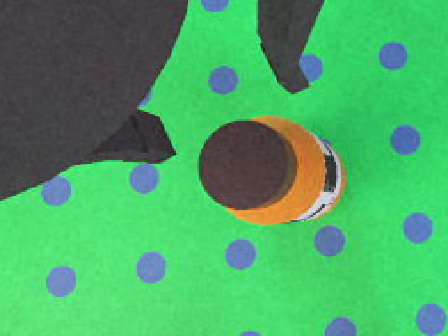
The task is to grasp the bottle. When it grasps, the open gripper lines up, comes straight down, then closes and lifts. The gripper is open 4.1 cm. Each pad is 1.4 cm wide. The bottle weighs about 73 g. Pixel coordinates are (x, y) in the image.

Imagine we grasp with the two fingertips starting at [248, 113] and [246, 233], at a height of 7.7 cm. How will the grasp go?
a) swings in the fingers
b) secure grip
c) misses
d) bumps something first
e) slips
b
